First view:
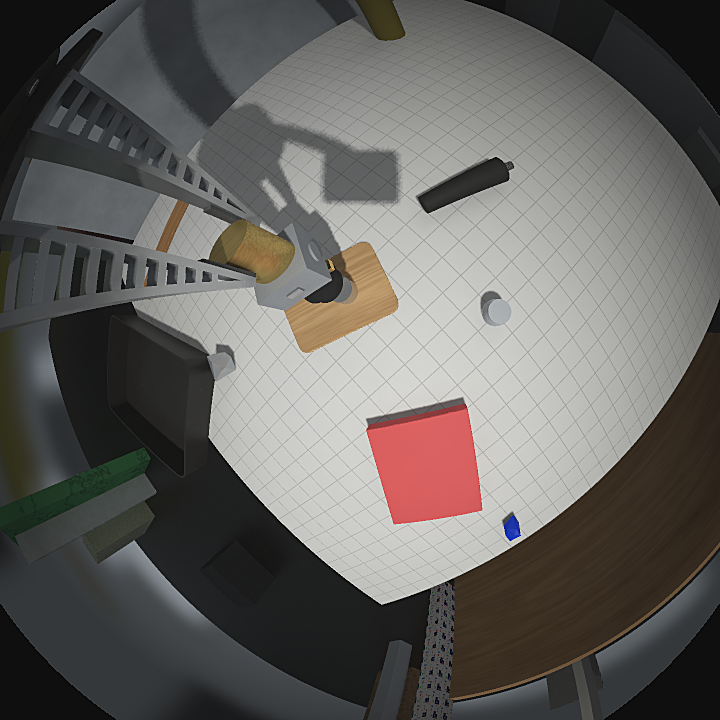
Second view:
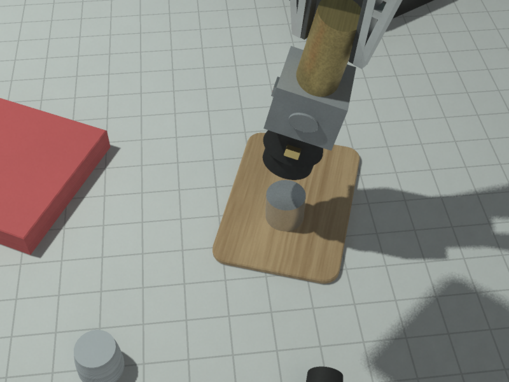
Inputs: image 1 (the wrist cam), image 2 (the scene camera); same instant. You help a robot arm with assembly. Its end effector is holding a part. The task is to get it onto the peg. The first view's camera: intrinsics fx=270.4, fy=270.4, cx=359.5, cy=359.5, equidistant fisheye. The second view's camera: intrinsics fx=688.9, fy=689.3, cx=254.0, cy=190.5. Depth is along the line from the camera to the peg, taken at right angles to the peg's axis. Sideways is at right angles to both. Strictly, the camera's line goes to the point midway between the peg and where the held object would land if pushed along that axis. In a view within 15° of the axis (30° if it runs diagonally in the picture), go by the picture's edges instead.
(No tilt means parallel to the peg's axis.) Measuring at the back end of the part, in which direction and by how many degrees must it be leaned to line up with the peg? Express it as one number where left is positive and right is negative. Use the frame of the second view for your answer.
+12.4°
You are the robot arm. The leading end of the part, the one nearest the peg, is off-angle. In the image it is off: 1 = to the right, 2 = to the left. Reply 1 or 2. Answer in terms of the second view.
2
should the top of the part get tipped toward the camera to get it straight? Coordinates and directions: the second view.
yes
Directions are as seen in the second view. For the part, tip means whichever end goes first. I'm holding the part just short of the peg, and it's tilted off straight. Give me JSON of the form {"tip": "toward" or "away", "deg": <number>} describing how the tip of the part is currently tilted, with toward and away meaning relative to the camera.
{"tip": "toward", "deg": 7.4}
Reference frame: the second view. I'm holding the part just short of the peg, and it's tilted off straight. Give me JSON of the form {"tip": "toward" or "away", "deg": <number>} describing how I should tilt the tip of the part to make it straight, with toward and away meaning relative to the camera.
{"tip": "away", "deg": 7.4}
